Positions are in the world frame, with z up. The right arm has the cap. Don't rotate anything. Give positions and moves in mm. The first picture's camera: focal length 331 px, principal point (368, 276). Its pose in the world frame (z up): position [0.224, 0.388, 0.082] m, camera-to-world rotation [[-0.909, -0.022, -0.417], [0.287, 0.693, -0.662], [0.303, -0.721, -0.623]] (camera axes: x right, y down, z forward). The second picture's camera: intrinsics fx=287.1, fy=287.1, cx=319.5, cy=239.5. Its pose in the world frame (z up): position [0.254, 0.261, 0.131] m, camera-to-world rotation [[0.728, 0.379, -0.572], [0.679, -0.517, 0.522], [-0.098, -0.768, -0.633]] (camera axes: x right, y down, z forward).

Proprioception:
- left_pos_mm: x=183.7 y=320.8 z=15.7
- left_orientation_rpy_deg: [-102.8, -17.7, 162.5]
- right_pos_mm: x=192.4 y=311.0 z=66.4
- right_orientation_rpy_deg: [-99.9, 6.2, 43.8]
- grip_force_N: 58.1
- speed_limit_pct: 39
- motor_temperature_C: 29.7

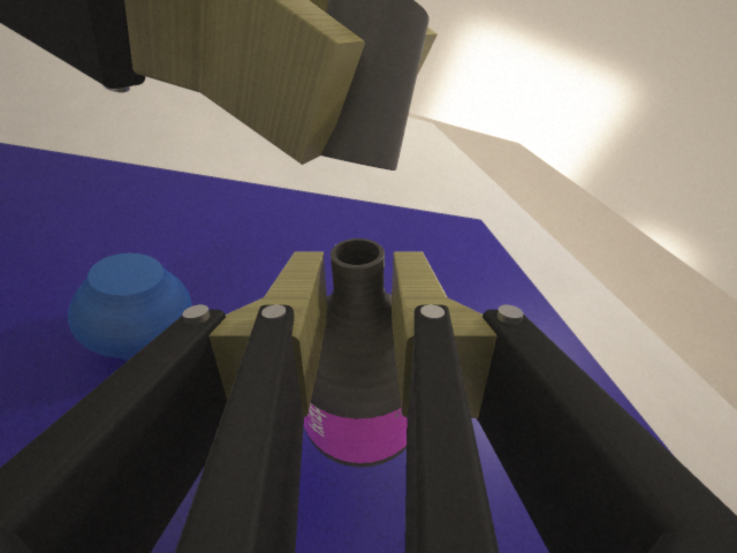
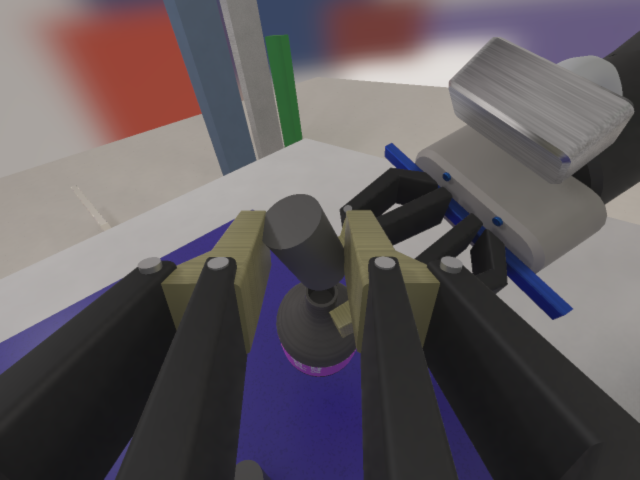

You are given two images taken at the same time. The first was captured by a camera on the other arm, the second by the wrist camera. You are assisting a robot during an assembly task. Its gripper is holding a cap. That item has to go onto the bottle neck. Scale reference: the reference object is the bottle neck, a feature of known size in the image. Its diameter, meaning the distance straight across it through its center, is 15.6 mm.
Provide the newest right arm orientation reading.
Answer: [-99.9, 6.2, 43.8]
